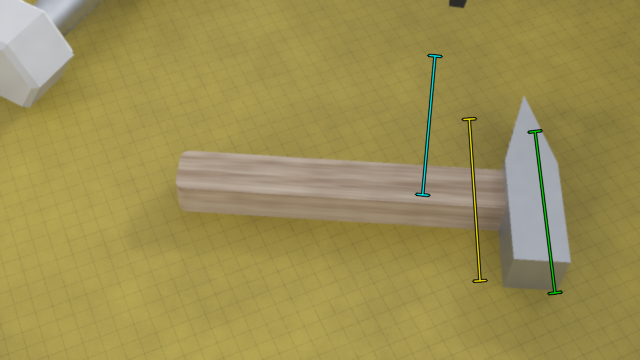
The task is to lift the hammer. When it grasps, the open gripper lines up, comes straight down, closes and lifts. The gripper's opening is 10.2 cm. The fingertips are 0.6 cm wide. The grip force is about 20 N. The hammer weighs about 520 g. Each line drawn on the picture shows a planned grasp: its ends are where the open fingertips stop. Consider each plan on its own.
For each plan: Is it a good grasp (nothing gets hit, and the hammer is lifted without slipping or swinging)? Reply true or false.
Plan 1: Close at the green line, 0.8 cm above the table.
false
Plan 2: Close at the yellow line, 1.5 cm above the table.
true
